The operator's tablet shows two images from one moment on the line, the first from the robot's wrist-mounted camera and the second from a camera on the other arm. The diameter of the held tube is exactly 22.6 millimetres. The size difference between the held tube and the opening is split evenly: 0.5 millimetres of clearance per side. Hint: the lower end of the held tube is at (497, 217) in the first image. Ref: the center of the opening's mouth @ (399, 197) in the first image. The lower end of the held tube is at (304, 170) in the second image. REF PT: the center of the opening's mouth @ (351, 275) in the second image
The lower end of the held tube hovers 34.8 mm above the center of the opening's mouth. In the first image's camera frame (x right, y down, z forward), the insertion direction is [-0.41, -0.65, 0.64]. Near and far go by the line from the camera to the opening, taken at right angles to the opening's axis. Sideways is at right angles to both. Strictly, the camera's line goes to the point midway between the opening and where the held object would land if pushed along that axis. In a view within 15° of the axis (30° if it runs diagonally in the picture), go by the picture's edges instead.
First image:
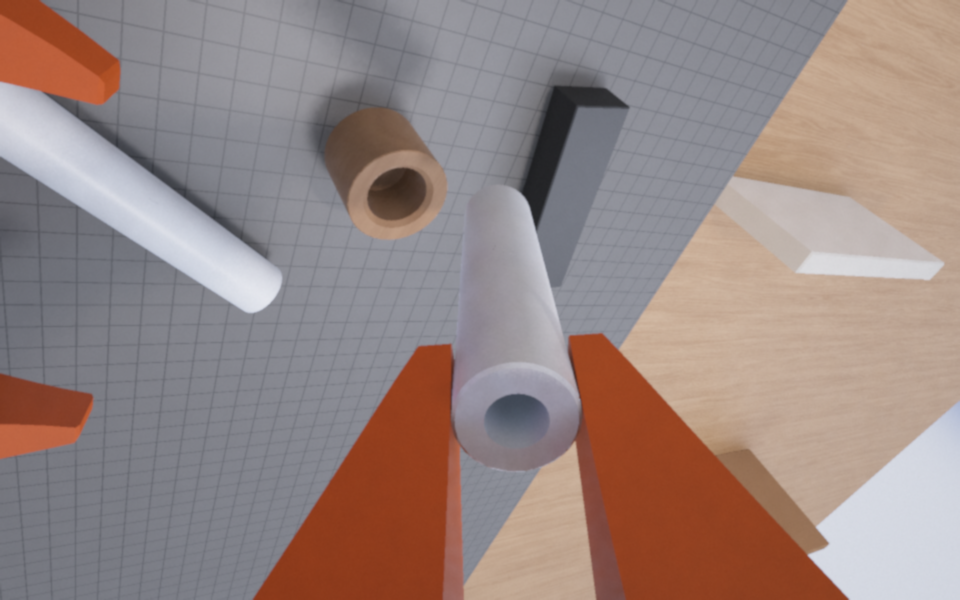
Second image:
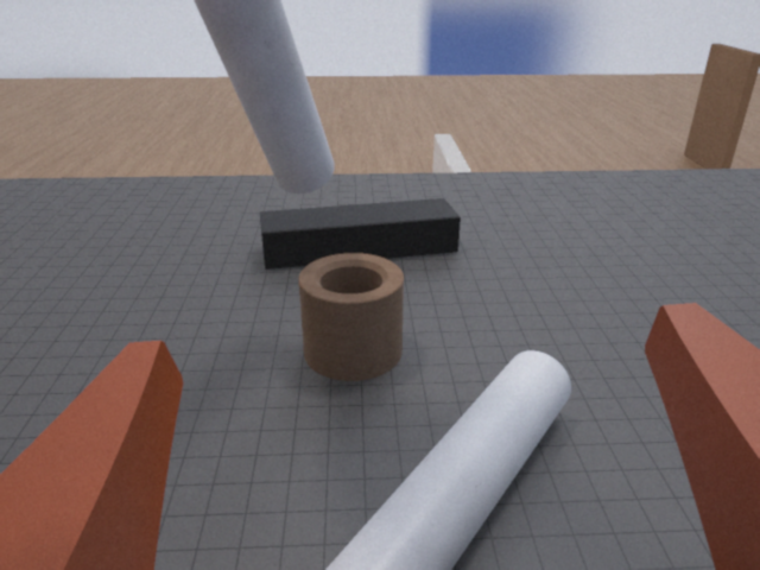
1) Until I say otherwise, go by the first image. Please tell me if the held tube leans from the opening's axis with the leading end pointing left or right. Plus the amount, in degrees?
Right, 11°
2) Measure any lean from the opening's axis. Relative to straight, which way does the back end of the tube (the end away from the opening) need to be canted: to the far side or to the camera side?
Far side
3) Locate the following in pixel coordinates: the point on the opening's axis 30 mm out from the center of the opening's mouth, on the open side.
(427, 244)
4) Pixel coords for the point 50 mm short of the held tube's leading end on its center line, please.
(502, 271)
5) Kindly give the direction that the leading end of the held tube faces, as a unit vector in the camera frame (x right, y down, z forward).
[0.00, -0.41, 0.91]
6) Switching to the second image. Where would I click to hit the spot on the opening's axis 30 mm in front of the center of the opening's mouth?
(349, 200)
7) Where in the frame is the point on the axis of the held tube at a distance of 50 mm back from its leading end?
(262, 60)
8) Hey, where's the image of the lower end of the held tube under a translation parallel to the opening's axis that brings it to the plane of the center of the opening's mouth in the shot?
(310, 253)
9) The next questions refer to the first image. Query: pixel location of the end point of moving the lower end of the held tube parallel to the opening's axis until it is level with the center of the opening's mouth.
(458, 165)
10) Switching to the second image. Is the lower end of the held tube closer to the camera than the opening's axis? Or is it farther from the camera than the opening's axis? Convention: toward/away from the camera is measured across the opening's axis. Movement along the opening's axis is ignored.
Farther
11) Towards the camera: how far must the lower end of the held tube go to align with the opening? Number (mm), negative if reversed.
20
